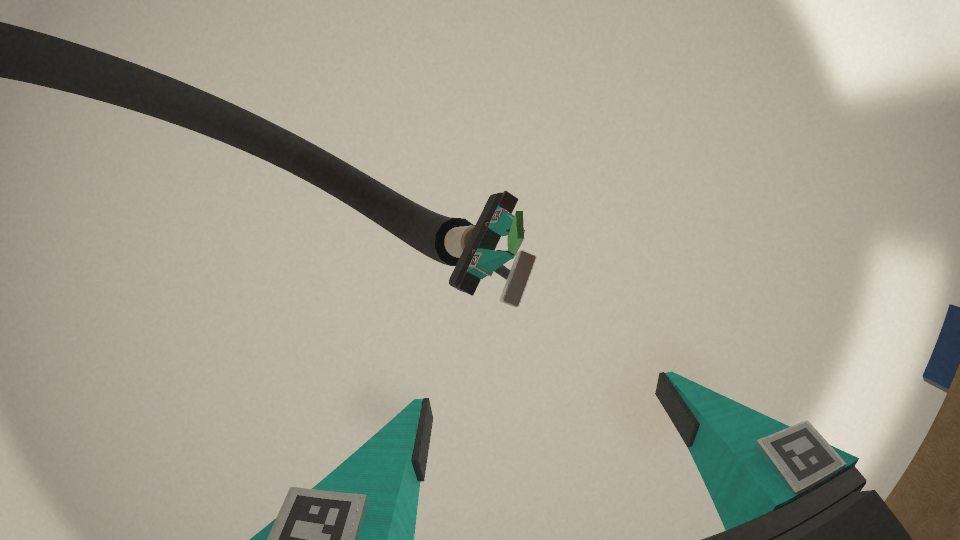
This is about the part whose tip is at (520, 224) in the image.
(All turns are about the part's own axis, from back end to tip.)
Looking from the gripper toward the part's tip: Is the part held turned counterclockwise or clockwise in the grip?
clockwise
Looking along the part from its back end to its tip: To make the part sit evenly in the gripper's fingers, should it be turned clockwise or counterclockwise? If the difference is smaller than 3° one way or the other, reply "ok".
counterclockwise
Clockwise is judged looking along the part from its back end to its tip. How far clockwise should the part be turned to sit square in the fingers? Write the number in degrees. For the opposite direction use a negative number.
-27
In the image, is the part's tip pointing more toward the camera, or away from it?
toward
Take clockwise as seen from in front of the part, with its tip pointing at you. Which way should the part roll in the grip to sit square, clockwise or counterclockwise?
clockwise
